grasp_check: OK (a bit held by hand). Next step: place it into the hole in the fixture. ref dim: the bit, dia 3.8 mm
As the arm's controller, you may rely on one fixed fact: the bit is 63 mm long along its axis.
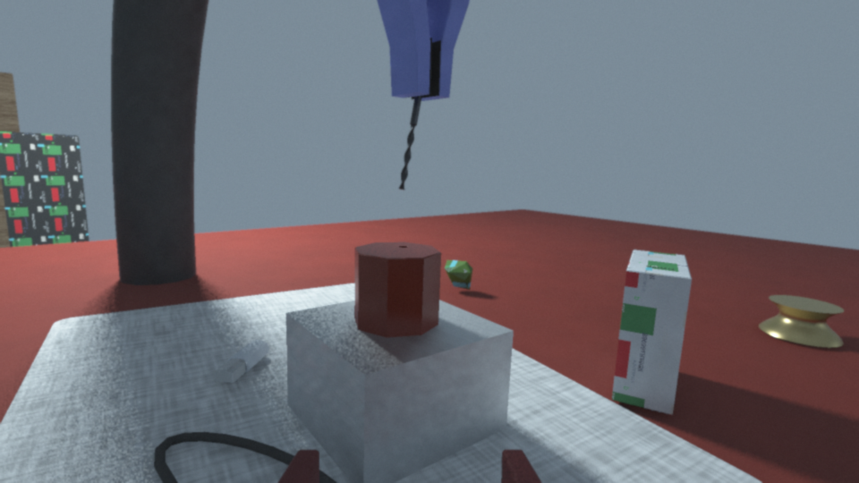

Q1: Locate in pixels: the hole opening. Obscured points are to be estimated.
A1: (403, 246)

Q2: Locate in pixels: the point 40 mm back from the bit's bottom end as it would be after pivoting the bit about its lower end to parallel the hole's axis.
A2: (403, 111)

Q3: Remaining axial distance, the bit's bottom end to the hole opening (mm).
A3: 30.4 mm

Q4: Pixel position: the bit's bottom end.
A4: (401, 189)

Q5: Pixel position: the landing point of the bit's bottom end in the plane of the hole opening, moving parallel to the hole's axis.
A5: (400, 245)

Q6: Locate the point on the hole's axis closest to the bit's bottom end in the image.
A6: (404, 189)

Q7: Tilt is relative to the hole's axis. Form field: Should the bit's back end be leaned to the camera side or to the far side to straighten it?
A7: The back end should be leaned 10° to the camera side.

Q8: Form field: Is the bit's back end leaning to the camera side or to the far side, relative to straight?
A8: The back end leans 10° to the far side.

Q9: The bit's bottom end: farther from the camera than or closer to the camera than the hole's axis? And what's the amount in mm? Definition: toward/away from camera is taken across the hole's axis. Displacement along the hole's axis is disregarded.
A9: Unclear from this view: somewhere between 5.0 mm closer and 8.0 mm farther. I'd look again from closer, or from another side.

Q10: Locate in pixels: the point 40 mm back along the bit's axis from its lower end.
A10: (415, 115)

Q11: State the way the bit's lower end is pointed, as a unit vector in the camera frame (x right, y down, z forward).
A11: [-0.18, 0.98, -0.01]
